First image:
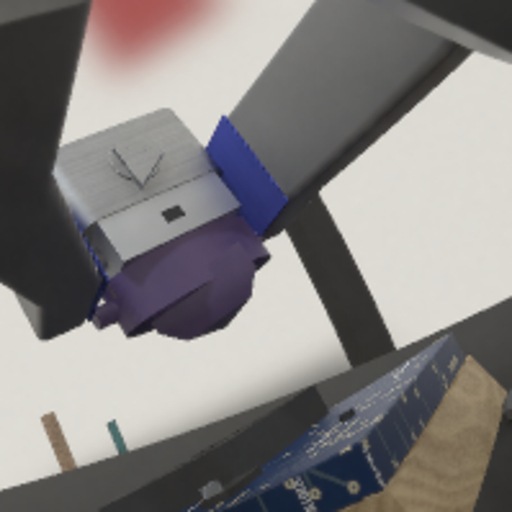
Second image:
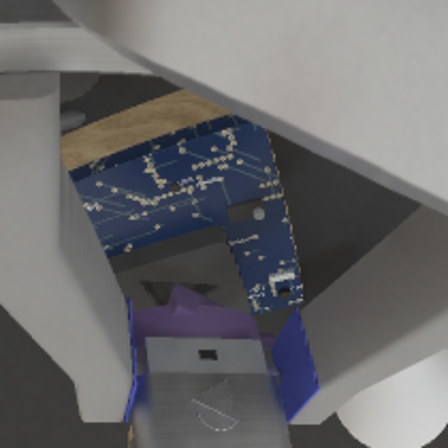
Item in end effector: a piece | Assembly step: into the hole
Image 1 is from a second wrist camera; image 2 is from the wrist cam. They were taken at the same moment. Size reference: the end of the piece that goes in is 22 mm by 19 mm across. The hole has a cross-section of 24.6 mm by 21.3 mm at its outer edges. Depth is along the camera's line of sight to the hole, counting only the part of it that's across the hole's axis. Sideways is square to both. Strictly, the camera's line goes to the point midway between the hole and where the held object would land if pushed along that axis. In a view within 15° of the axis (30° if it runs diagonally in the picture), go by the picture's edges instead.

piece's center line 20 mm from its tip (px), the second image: (198, 368)
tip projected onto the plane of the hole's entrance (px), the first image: (274, 411)
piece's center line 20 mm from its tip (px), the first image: (165, 239)
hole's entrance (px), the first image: (211, 447)
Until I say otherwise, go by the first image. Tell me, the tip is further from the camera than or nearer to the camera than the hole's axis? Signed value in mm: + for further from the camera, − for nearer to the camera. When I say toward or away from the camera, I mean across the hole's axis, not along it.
-19.2
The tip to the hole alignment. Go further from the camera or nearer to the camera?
further
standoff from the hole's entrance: 19.6 mm
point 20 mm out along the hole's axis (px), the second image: (184, 350)
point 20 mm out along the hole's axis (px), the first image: (167, 368)
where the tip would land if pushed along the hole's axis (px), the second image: (176, 246)
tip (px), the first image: (222, 322)
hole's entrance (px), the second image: (176, 297)
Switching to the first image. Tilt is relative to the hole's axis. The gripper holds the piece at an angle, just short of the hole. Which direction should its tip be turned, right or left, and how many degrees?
Left, 2 degrees
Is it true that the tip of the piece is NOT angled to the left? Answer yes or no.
yes
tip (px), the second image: (186, 300)
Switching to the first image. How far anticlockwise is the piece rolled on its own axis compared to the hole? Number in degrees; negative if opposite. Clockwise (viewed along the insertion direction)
-30
